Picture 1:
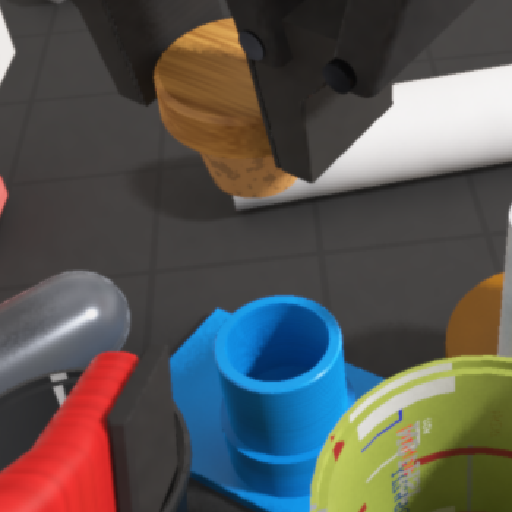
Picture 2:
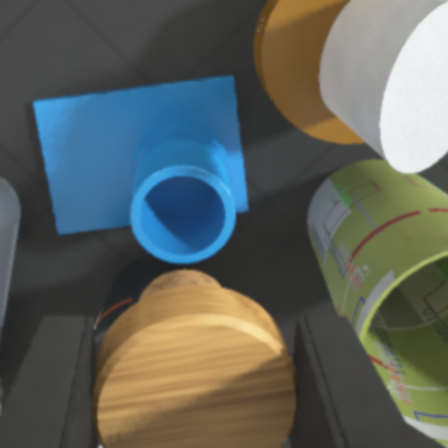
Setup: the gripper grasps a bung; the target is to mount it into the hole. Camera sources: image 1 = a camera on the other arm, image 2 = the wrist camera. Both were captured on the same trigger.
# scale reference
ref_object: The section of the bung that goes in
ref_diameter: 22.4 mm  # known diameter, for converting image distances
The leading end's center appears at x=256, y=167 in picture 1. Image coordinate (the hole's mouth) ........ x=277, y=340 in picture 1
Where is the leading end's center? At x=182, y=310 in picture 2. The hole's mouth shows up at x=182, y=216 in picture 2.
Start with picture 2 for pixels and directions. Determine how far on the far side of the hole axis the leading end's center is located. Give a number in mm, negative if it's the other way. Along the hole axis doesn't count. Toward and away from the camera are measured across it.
-3.0
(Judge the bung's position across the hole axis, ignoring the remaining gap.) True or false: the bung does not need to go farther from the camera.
False
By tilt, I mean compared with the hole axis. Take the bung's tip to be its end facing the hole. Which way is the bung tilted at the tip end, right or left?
Left
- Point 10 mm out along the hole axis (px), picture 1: x=272, y=310
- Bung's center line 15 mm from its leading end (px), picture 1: x=249, y=103
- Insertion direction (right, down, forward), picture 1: [0.05, 0.72, 0.69]
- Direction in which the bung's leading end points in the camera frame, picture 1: [0.01, 0.68, 0.73]
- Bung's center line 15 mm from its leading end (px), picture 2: x=191, y=368
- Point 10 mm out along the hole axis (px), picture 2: x=183, y=233
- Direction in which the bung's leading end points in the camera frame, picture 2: [-0.07, -0.23, 0.97]
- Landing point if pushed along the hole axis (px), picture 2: x=178, y=206
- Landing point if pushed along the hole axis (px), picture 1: x=282, y=330
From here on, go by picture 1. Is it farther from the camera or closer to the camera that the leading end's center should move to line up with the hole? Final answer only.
Closer
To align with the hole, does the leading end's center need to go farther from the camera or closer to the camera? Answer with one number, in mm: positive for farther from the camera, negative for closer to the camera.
-2.7
